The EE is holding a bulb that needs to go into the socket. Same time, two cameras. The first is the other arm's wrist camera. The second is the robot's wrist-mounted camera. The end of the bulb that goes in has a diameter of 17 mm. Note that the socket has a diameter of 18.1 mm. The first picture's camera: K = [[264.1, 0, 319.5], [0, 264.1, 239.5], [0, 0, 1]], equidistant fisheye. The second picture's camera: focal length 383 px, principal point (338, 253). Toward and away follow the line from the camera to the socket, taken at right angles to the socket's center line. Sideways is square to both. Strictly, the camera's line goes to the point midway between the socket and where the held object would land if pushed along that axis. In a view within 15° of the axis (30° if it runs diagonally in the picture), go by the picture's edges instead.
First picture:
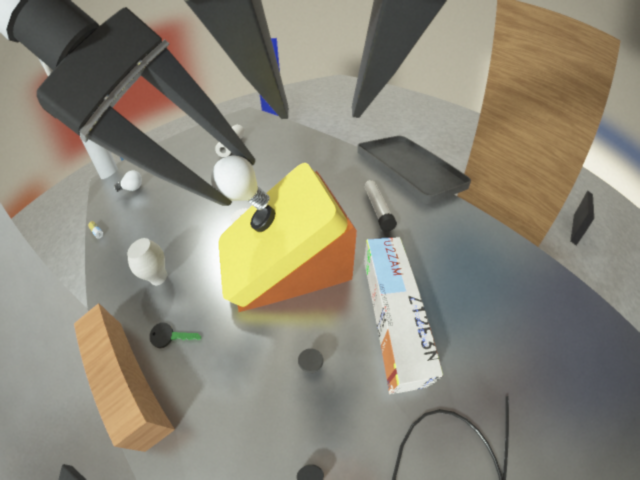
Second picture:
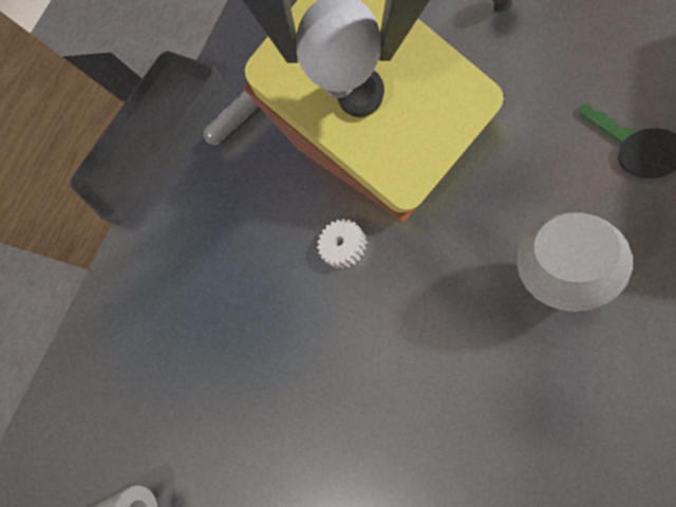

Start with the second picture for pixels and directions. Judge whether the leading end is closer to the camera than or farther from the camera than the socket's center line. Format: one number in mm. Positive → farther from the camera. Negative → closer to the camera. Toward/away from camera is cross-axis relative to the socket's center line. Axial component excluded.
+1
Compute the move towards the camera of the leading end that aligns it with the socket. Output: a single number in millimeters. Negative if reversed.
+1
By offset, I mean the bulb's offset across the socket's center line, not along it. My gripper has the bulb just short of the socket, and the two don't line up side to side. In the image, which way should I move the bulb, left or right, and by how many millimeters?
Right, 12 mm
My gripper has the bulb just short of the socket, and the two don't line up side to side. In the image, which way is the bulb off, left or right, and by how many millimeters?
Left, 12 mm
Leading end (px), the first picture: (263, 202)
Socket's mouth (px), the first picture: (260, 216)
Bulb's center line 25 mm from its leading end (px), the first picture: (244, 187)
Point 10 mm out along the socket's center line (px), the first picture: (252, 210)
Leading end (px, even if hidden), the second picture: (339, 83)
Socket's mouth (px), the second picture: (360, 89)
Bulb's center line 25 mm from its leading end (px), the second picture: (338, 61)
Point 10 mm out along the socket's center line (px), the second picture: (361, 81)
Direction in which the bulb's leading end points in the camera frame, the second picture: [0.01, -0.01, 1.00]
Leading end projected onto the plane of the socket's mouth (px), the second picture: (339, 87)
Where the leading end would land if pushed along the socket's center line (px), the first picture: (266, 205)
